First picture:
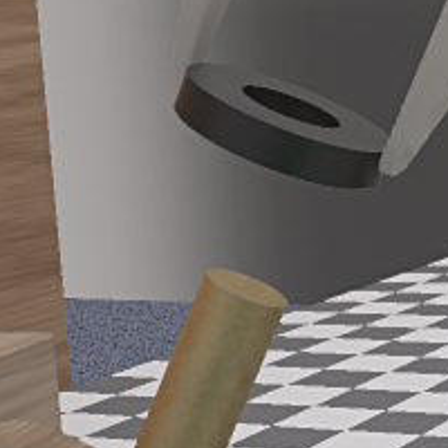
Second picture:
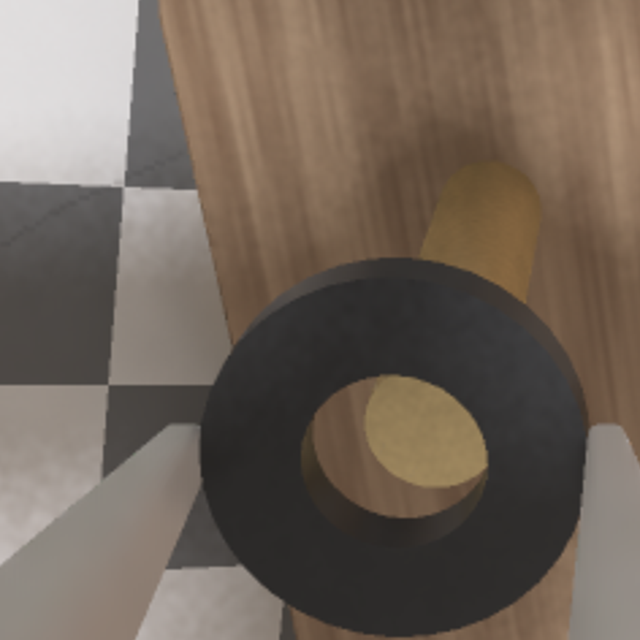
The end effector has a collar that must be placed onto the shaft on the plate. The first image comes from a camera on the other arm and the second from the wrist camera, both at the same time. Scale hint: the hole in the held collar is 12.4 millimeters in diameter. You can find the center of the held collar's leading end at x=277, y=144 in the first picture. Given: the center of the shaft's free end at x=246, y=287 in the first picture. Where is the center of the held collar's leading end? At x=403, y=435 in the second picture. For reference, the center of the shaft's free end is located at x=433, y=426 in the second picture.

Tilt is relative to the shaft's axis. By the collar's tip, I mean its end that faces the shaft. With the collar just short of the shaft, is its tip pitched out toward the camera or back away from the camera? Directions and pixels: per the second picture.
Back away from the camera

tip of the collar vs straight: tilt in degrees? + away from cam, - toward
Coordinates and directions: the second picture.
+4°

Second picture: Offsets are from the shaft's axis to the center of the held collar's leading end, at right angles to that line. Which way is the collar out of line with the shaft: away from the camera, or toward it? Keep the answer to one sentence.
It is out of line toward the camera.

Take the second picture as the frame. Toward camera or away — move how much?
9 mm away from the camera.
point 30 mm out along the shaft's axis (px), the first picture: x=336, y=70
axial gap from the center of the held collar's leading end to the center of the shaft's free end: 20 mm
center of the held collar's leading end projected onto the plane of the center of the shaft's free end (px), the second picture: x=435, y=325
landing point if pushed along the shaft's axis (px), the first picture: x=216, y=293
